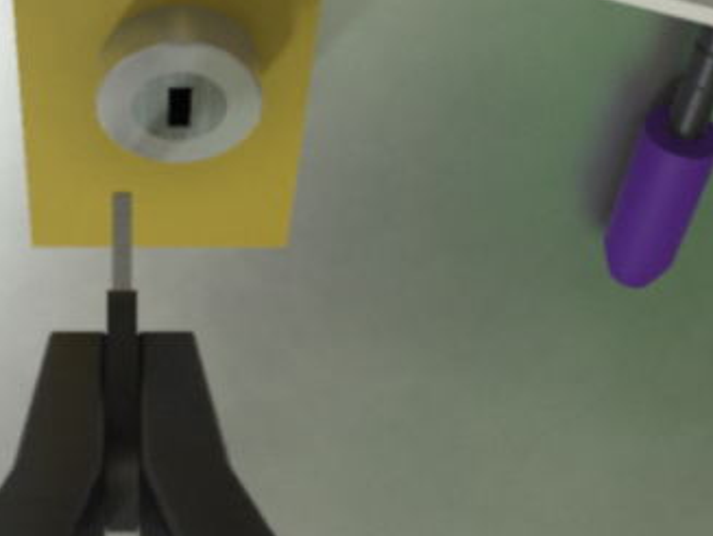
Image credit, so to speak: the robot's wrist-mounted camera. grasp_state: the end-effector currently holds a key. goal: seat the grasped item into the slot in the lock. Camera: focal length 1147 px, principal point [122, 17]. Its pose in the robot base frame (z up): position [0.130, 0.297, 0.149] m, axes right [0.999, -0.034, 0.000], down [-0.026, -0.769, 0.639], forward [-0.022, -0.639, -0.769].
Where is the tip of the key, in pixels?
[122, 196]

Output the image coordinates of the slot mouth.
[179, 107]

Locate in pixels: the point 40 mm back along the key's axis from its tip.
[122, 459]

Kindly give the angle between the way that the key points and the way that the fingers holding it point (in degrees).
27 degrees

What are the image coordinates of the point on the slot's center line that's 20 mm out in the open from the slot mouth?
[186, 223]

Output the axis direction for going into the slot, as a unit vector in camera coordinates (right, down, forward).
[0.00, -0.64, 0.77]

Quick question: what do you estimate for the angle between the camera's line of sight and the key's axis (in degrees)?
49 degrees

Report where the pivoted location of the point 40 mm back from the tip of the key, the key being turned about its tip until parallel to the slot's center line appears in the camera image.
[122, 459]

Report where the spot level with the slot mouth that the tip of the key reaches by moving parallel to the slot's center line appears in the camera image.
[122, 188]

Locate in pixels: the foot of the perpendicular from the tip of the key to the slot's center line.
[179, 114]

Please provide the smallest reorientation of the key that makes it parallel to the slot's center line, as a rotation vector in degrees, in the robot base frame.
[0, 0, 0]

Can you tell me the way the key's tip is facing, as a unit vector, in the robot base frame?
[0.00, 0.00, -1.00]

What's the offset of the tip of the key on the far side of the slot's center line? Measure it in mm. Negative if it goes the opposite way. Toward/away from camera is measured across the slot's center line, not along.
16.0

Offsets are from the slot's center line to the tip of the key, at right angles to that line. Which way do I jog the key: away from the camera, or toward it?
toward

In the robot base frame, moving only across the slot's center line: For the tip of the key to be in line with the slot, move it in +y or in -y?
+y

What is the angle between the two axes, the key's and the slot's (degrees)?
0 degrees
